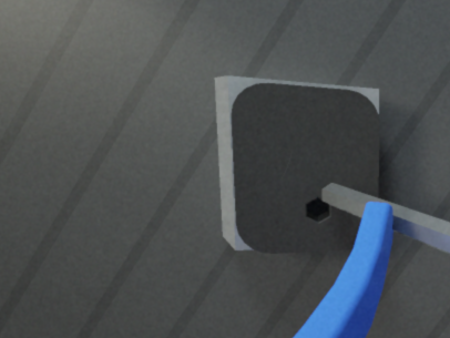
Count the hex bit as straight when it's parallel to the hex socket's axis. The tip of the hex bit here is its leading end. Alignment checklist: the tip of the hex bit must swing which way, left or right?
right
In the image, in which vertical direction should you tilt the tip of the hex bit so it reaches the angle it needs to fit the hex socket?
Down
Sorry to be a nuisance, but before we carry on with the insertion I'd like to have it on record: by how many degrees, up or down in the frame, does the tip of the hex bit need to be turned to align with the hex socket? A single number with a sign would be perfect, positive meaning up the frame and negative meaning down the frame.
-3°
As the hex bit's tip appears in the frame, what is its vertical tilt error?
Tip tilted up
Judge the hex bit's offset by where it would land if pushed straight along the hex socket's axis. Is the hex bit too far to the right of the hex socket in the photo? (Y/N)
Y
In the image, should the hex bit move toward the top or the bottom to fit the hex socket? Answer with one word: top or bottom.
bottom
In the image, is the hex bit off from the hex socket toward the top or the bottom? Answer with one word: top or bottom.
top
